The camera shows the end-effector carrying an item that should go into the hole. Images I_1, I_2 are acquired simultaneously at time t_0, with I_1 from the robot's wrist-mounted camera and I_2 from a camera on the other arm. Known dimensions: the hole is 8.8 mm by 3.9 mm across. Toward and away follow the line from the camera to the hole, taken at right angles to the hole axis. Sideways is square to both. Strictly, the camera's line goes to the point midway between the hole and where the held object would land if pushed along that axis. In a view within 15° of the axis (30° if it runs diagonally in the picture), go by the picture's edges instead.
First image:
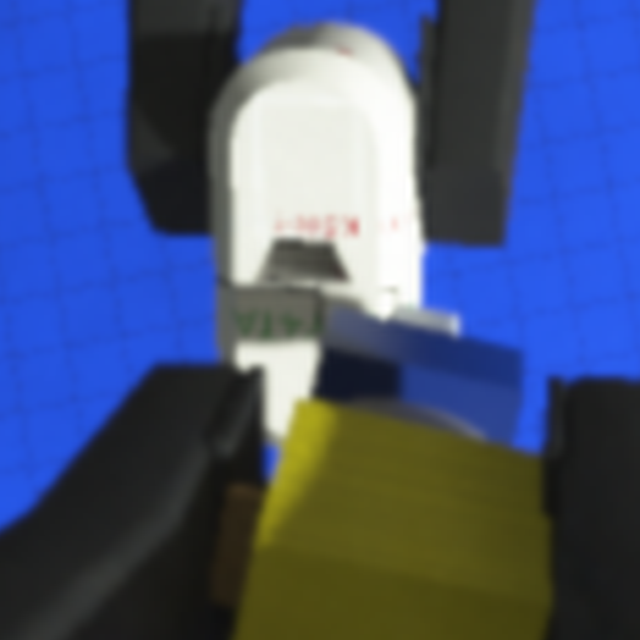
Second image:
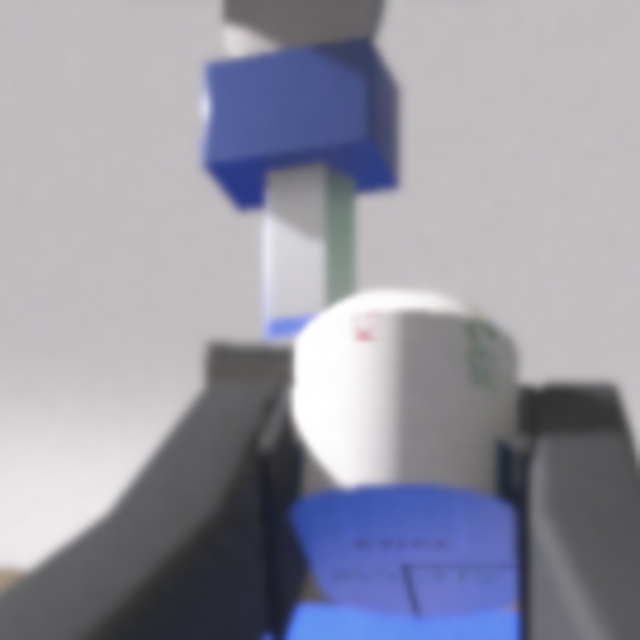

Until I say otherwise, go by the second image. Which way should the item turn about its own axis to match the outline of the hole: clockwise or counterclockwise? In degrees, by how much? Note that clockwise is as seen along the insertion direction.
12° counterclockwise
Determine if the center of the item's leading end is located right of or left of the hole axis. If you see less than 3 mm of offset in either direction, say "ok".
left
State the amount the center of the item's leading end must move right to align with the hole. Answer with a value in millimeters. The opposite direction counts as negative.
+10.4
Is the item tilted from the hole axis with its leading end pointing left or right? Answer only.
right
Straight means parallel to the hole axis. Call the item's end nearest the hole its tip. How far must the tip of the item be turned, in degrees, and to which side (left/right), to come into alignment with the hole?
2 degrees, left
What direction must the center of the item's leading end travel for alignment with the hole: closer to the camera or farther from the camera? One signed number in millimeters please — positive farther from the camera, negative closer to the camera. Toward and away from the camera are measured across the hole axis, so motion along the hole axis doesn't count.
-5.0
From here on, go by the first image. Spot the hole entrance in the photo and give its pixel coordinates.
(302, 260)
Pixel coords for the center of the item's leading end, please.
(422, 327)
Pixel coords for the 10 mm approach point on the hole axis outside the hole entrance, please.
(287, 292)
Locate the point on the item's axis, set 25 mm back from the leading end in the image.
(410, 427)
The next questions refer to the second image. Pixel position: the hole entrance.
(423, 373)
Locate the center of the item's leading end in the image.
(302, 325)
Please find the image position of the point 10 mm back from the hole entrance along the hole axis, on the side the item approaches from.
(426, 264)
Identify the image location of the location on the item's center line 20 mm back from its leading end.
(303, 122)
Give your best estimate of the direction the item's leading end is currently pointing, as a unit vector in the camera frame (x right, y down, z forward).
[0.04, 0.94, -0.33]
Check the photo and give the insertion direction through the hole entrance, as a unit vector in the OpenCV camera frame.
[0.00, 0.95, -0.33]
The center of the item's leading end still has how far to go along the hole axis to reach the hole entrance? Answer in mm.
6.1 mm
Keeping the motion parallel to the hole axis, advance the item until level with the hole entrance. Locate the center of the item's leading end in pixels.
(299, 390)
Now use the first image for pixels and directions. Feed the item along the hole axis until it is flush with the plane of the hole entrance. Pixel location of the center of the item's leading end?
(427, 307)
